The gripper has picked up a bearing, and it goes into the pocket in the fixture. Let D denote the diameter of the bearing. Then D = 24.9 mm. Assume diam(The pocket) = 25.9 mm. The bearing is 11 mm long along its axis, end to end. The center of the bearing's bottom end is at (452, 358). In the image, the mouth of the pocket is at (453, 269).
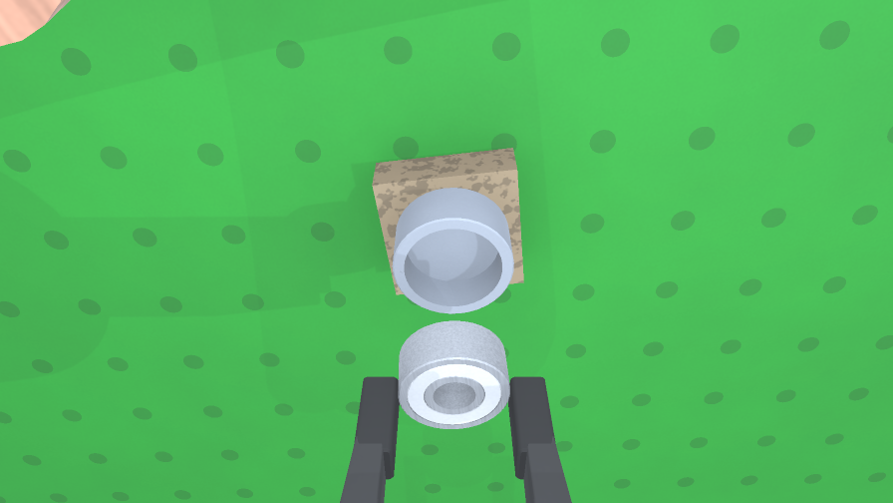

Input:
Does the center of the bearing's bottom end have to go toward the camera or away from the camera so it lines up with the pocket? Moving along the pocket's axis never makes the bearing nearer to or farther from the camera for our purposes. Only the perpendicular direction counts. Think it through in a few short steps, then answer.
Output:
Leading end at (452, 358), pocket at (453, 269)
Gap along the axis ≈ 26.2 mm
Pushed straight in, it lands at (450, 286)
Its miss has a component of 17.0 px away from the camera
Scale that way ≈ 2.93 px/mm
Offset = 17.0 / 2.93 = 5.8 mm
Final answer: toward
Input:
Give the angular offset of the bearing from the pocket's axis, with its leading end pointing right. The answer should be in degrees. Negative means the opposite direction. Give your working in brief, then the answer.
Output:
Leading end at (452, 358)
10 mm back along its center line: (454, 392)
If it were straight, that would be at (452, 391)
The difference has a component of 1.3 px right
At about 4.51 px/mm, that's 1.3 / 4.51 = 0.3 mm
Its rear end leans asin(0.3 / 10) = 2° that way, so its leading end points left
Final answer: -2
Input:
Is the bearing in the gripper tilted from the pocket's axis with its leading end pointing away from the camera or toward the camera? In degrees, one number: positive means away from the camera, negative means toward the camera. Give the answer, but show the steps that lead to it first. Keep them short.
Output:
If it were straight, the bearing would be seen about 46° from end-on
It's seen about 49° from end-on
Its rear end leans 49 - 46 = 3° away from the camera, so its leading end points toward the camera
Final answer: -3
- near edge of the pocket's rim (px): (452, 228)
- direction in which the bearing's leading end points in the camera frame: [-0.04, -0.63, 0.78]
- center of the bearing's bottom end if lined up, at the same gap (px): (455, 340)
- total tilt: 3°
